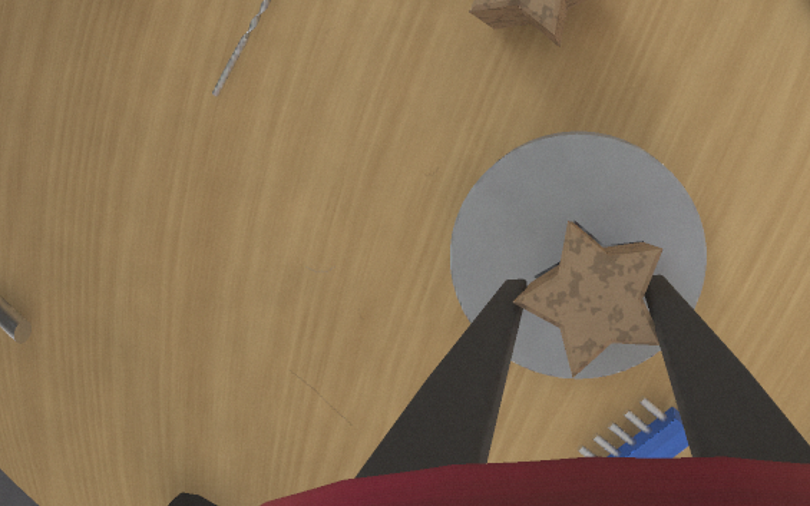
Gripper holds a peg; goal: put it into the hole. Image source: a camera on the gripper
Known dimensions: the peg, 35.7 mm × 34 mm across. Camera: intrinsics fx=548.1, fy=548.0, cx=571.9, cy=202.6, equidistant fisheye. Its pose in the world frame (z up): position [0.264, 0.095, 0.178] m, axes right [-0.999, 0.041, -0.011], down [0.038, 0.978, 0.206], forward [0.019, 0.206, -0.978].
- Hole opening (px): (594, 276)
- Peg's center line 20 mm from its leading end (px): (594, 288)
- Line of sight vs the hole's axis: 19.6°
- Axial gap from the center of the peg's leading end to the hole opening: 8.9 mm
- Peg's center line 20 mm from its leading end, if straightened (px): (595, 305)
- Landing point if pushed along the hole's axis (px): (592, 270)
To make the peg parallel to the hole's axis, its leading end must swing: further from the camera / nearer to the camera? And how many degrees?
14.0° nearer
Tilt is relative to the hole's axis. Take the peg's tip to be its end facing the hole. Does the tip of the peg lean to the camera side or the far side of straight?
It leans to the far side, by 14.0°.
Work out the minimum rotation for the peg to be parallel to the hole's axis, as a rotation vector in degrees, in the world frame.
[-14, 0, 0]
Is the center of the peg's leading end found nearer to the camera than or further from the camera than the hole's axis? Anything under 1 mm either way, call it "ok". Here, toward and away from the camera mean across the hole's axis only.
Nearer
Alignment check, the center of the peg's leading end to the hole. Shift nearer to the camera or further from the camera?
Further
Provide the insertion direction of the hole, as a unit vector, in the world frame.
[0.00, 0.00, -1.00]
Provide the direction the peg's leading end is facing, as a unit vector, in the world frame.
[0.00, 0.24, -0.97]
